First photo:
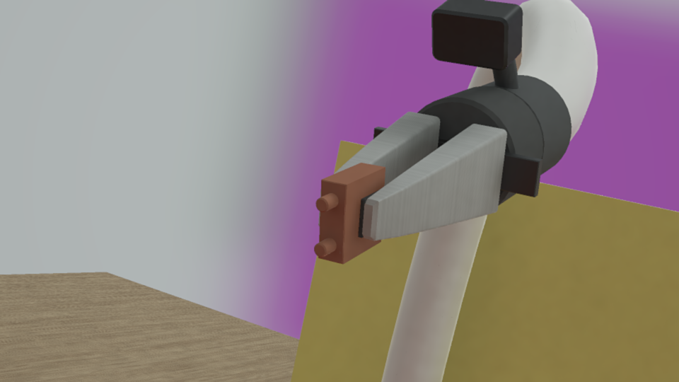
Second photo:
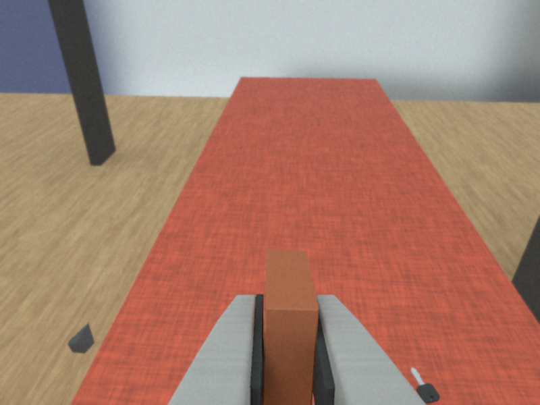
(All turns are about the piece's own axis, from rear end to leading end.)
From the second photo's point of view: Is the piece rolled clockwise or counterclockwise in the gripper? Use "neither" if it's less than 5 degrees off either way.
neither
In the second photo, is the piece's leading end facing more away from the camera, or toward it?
Away
